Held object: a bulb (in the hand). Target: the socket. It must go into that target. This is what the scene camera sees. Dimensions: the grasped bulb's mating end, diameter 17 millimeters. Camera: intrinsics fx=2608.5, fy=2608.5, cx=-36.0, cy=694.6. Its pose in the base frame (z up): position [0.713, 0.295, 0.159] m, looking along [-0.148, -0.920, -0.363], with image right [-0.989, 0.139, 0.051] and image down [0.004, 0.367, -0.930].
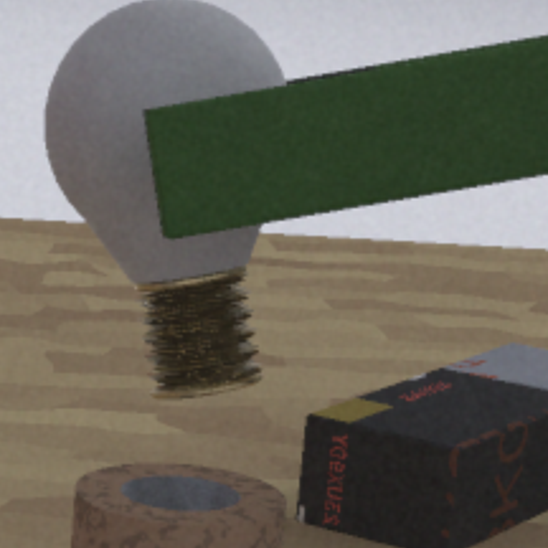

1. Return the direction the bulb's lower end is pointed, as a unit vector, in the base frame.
[-0.20, 0.17, -0.96]

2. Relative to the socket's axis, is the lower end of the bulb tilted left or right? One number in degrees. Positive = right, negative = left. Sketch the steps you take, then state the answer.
Lower end at (207,389)
50 mm back along its center line: (154,38)
If it were straight, that would be at (237,36)
The difference has a component of 83.6 px left
At about 7.19 px/mm, that's 83.6 / 7.19 = 11.6 mm
Its top leans asin(11.6 / 50) = 13° that way, so its lower end points right
So: 13

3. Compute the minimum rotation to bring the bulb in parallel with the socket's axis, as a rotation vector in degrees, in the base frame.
[-10, -11, 0]

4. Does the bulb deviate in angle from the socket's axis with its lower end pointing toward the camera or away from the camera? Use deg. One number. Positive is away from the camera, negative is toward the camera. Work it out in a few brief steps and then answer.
If it were straight, the bulb would be seen about 76° from end-on
It's seen about 83° from end-on
Its top leans 83 - 76 = 7° away from the camera, so its lower end points toward the camera
So: -7

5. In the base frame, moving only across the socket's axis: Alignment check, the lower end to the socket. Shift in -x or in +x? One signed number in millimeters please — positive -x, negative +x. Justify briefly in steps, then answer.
Move right ≈ -2.6 mm, along [-0.97, 0.24, 0.00]
Move away from the camera ≈ -0.2 mm, along [-0.24, -0.97, 0.00]
x: -2.6 × -0.97 + -0.2 × -0.24 = 2.6 mm
So: -2.6

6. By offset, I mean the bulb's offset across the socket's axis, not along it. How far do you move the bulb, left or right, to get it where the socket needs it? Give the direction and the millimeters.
2.6 mm left

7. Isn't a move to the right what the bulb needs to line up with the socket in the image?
No
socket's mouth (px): (180,493)
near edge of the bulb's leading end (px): (205,396)
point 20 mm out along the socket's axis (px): (191,360)
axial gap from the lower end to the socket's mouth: 15.9 mm
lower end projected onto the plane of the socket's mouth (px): (198,494)
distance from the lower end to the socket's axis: 2.6 mm
